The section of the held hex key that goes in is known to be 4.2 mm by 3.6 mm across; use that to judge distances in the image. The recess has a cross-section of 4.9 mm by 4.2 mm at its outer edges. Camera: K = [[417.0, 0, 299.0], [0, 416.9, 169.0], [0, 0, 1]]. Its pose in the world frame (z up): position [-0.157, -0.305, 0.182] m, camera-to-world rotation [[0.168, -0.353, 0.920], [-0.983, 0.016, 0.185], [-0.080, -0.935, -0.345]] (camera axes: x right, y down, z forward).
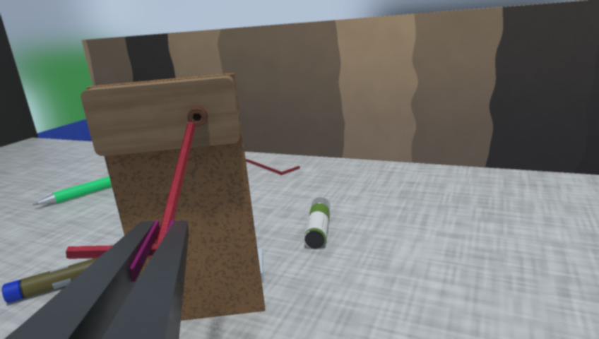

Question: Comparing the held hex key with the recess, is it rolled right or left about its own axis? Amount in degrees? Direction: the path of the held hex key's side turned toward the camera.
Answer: Can't tell exactly from this view: probably between 18° left and 12° right. I'd look again from closer, or from another side.
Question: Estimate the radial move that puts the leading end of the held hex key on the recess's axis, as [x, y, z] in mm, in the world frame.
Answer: [0.0, 0.1, -0.2]
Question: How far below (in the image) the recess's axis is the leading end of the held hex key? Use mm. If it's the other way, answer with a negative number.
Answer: -0.2
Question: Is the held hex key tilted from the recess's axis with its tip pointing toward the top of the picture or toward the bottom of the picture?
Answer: Up
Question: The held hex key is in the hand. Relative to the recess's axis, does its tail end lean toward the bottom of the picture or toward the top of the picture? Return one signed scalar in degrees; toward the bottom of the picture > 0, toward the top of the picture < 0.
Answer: +16
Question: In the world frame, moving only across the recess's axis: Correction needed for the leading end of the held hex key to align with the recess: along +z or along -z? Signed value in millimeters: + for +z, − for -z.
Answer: -0.2
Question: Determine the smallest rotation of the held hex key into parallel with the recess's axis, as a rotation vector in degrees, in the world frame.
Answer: [-4, 16, 1]
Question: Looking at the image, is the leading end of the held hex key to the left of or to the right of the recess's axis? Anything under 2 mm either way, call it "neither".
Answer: neither
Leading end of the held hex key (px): (191, 125)
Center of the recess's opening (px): (196, 117)
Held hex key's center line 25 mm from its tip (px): (184, 154)
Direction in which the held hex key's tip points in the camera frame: [-0.08, -0.59, 0.81]
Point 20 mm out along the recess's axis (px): (190, 126)
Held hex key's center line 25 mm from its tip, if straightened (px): (181, 139)
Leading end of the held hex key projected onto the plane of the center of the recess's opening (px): (197, 117)
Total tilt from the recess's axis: 16°
